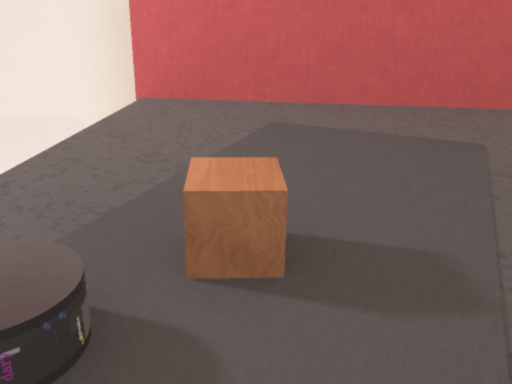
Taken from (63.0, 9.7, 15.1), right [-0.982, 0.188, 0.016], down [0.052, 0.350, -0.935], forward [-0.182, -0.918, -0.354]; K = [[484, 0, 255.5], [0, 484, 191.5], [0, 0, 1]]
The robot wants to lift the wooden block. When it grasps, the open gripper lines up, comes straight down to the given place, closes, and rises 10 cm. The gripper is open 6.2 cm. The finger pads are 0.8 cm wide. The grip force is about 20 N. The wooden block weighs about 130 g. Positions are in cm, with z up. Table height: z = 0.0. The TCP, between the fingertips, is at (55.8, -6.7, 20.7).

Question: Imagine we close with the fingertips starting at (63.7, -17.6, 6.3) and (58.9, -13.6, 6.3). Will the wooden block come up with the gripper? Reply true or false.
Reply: false
